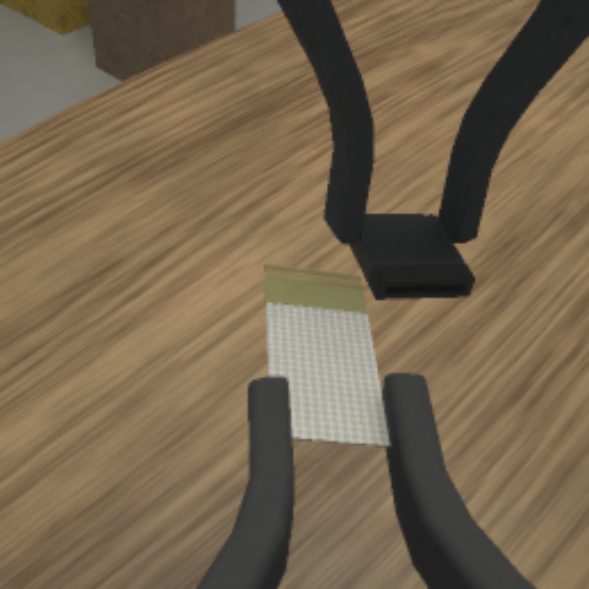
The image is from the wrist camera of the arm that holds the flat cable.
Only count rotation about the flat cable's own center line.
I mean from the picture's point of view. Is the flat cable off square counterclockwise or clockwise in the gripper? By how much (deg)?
10° clockwise
